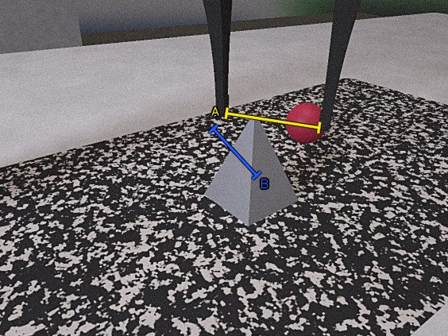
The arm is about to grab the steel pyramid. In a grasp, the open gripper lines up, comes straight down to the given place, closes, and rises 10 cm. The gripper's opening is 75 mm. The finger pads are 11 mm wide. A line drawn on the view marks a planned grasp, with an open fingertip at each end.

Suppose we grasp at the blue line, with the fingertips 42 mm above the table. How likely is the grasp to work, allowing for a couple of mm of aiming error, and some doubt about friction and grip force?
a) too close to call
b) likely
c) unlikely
c
